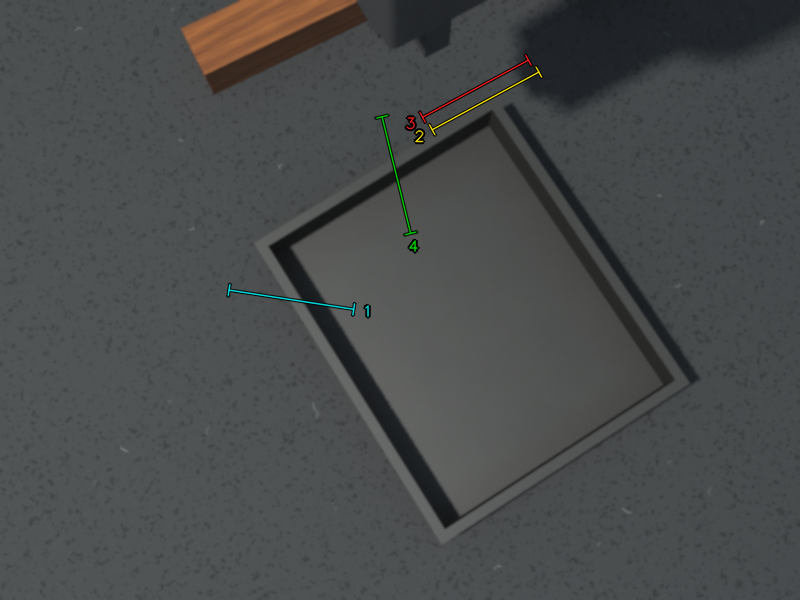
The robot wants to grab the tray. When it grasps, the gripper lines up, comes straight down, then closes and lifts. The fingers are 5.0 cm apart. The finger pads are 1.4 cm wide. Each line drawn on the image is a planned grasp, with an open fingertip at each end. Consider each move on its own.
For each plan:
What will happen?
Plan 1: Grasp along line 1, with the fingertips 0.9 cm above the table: It's held firmly, and lifts cleanly.
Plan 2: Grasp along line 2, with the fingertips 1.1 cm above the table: A finger hits the tray on the way in.
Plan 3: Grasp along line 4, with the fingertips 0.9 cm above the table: It's held firmly, and lifts cleanly.
